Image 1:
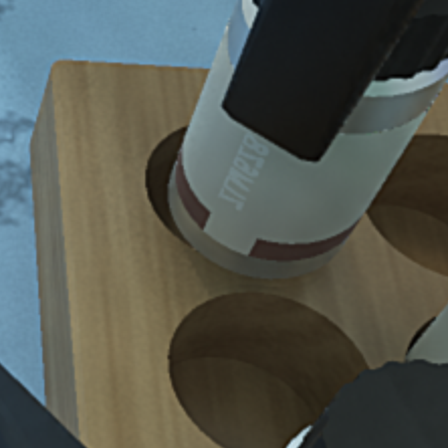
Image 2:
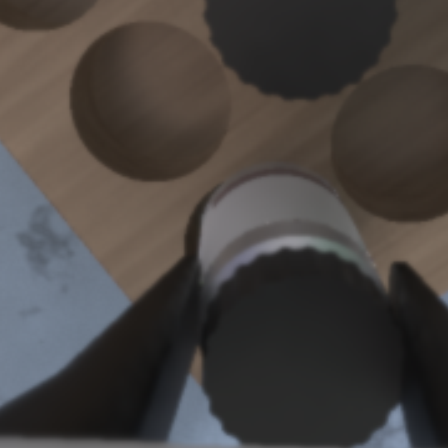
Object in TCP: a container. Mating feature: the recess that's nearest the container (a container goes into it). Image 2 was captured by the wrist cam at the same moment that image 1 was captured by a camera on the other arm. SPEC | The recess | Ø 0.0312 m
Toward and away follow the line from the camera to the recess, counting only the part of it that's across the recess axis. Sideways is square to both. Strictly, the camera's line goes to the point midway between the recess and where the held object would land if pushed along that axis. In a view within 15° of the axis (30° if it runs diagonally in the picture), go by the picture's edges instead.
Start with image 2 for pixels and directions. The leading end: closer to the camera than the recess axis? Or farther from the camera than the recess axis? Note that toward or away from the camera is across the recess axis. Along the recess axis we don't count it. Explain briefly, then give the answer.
Image 2: leading end at (274, 231), recess at (261, 248)
Image 1: leading end at (255, 208), recess at (238, 191)
Let g be the gap along the axis, d the offset away from image 2's camera, and s the offset to the right in image 2
s ≈ 2.1 mm
In image 2 it looks -3.8 mm out along the axis: 0.32 g + 0.95 d - 0.02 s = -3.8
In image 1 it looks -1.4 mm out along the axis: 0.68 g + 0.21 d - 0.7 s = -1.4
Solving: g = 1.5 mm, d = -4.5 mm
So: Closer
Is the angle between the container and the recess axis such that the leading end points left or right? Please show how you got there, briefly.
Leading end at (274, 231)
50 mm back along its center line: (297, 334)
If it were straight, that would be at (261, 332)
The difference has a component of 35.2 px right
At about 6.86 px/mm, that's 35.2 / 6.86 = 5.1 mm
Its back end leans asin(5.1 / 50) = 6° that way, so its leading end points left
So: Left
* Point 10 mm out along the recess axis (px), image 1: (258, 152)
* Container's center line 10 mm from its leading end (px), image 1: (273, 174)
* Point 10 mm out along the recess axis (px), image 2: (258, 265)
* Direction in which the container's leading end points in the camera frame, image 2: [-0.08, -0.29, 0.95]
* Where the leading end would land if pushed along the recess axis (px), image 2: (274, 229)
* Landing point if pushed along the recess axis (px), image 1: (253, 213)
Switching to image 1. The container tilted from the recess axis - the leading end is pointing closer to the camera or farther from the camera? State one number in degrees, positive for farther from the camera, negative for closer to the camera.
6
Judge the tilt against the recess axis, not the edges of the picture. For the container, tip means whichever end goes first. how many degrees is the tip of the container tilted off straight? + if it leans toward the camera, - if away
-6°
